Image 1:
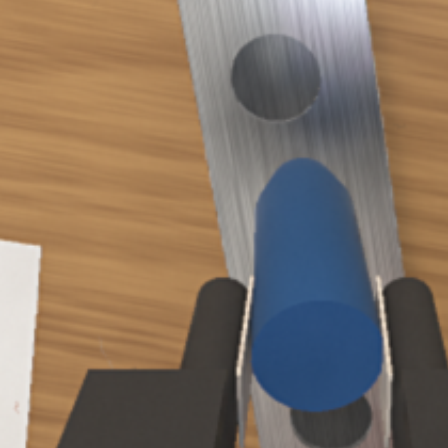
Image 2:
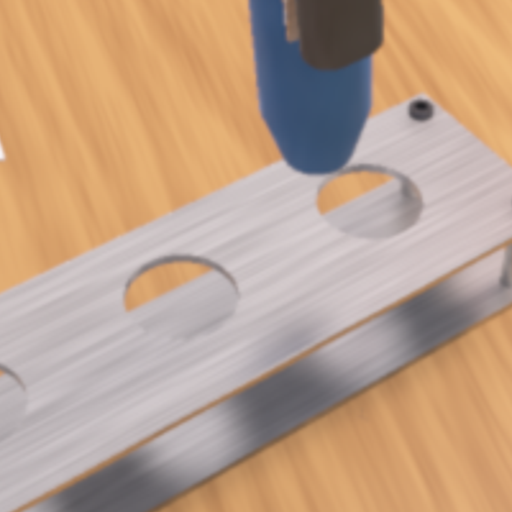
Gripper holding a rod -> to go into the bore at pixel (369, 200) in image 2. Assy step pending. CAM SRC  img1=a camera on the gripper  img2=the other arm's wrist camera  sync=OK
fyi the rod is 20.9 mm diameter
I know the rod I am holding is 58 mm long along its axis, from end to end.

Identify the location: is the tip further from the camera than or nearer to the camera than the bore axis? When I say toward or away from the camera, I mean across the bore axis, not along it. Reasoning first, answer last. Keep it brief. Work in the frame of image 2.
Image 2: tip at (317, 145), bore at (369, 200)
Image 1: tip at (302, 187), bore at (275, 78)
Let g be the gap along the axis, d the offset away from image 2's camera, and s the offset to the right in image 2
s ≈ -11.4 mm
In image 2 it looks 9.3 mm out along the axis: 0.74 g + 0.68 d + 0.02 s = 9.3
In image 1 it looks 16.0 mm across the axis (right is positive): -0.99 d + 0.11 s = 16.0
Solving: g = 28.9 mm, d = -17.4 mm
Answer: nearer
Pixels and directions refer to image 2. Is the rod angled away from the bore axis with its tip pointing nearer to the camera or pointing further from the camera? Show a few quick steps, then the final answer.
Tip at (317, 145)
10 mm back along its center line: (315, 109)
If it were straight, that would be at (319, 103)
The difference has a component of 5.8 px nearer to the camera
At about 3.55 px/mm, that's 5.8 / 3.55 = 1.6 mm
Its tail end leans asin(1.6 / 10) = 9° that way, so its tip points further from the camera
Answer: further
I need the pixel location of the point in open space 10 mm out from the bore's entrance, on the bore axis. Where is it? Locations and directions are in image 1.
(271, 86)
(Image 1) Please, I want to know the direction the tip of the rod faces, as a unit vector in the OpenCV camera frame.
[-0.07, -0.34, 0.94]
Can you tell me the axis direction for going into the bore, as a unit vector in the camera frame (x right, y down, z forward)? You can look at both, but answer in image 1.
[0.04, -0.20, 0.98]
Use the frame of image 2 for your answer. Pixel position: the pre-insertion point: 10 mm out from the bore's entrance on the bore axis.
(373, 165)
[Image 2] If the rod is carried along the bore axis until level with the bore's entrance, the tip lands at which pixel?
(311, 254)
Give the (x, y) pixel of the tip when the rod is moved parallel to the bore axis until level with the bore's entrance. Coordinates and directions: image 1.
(308, 150)
